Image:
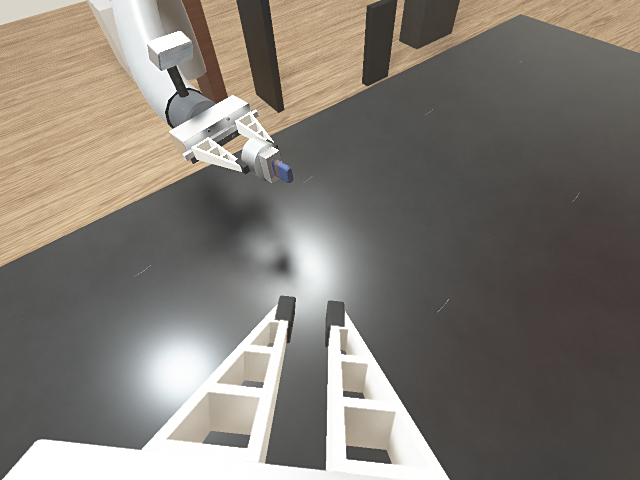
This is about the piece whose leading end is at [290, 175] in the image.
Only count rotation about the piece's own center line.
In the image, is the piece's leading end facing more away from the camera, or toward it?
Toward
